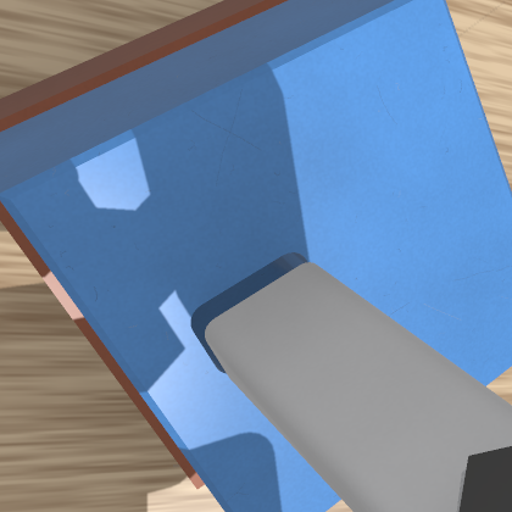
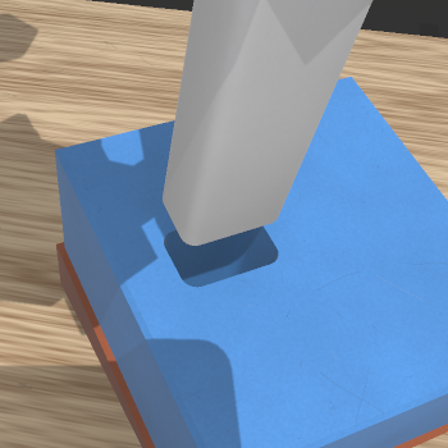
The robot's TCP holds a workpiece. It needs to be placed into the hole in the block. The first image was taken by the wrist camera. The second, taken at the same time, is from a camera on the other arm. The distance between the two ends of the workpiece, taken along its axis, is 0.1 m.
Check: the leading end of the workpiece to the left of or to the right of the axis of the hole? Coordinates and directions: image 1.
Left
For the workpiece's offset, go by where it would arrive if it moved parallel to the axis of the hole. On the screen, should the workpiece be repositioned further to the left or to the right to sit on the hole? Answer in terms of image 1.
It should be repositioned further to the right.
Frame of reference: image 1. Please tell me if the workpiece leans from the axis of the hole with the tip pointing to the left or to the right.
Left
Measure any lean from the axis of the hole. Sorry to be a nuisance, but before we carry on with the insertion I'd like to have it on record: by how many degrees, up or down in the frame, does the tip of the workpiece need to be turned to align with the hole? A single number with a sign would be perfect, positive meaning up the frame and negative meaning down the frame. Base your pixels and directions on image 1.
-3°
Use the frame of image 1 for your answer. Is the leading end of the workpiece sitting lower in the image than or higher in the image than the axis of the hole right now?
Higher
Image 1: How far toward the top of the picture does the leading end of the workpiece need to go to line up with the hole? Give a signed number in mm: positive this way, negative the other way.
-2.5
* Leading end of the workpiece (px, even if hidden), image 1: (273, 320)
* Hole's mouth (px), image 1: (262, 312)
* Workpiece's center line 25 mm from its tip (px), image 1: (338, 377)
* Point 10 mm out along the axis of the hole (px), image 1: (283, 330)
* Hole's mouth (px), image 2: (221, 247)
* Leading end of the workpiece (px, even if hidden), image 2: (220, 209)
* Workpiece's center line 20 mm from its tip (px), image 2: (239, 142)
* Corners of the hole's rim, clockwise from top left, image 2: (158, 235), (251, 207), (284, 259), (188, 291)
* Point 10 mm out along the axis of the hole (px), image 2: (228, 218)
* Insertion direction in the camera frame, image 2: [-0.09, 0.44, 0.89]
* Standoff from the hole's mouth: 10.0 mm
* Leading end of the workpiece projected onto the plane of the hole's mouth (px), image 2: (213, 238)
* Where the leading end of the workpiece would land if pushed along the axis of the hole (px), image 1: (252, 303)
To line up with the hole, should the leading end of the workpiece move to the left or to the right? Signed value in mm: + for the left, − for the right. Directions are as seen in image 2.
-2.2
